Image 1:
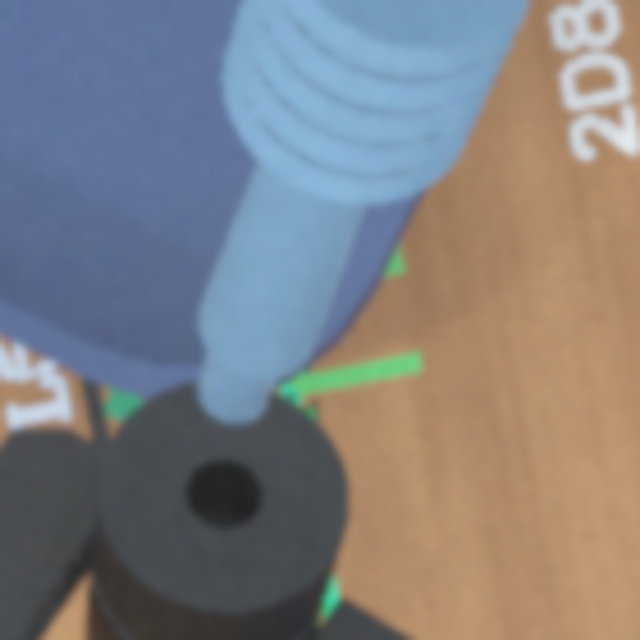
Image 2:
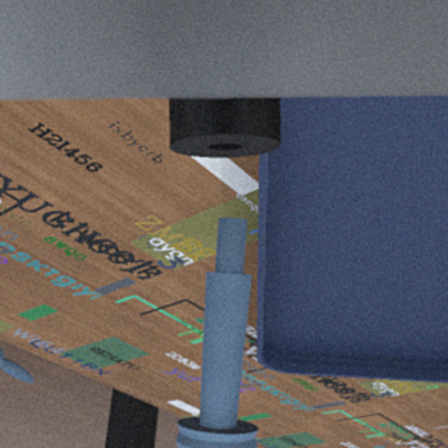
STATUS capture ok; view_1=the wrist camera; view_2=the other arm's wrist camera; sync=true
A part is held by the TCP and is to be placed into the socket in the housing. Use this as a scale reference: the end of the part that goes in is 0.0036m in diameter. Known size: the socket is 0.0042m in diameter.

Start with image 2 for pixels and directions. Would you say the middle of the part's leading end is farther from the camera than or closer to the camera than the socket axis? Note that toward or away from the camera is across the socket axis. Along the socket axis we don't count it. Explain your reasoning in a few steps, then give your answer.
Image 2: tip at [233, 218], socket at [224, 146]
Image 1: tip at [232, 392], socket at [224, 493]
Let g be the gap along the axis, d the offset away from image 2's camera, and s the offset to the right in image 2
s ≈ 1.0 mm
In image 2 it looks 8.7 mm out along the axis: 0.98 g + 0.2 d = 8.7
In image 1 it looks 5.1 mm out along the axis: 0.44 g + 0.85 d + 0.29 s = 5.1
Solving: g = 8.6 mm, d = 1.2 mm
Answer: Farther

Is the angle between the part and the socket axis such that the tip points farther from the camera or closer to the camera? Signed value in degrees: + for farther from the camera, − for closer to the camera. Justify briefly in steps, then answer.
Tip at [233, 218]
20 mm back along its center line: [221, 375]
If it were straight, that would be at [234, 377]
The difference has a component of 0.8 px farther from the camera
At about 0.66 px/mm, that's 0.8 / 0.66 = 1.2 mm
Its back end leans asin(1.2 / 20) = 3° that way, so its tip points closer to the camera
Answer: -3

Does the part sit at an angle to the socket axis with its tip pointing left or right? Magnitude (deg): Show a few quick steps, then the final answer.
Tip at [233, 218]
20 mm back along its center line: [221, 375]
If it were straight, that would be at [234, 377]
The difference has a component of 12.8 px left
At about 7.81 px/mm, that's 12.8 / 7.81 = 1.6 mm
Its back end leans asin(1.6 / 20) = 5° that way, so its tip points right
Answer: 5 degrees right
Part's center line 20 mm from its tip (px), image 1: [315, 176]
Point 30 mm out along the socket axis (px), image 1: [280, 191]
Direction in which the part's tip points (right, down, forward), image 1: [-0.20, 0.29, 0.94]
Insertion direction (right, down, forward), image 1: [-0.10, 0.28, 0.95]
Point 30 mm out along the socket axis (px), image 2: [226, 389]
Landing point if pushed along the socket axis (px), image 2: [232, 148]
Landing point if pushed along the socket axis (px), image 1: [219, 468]
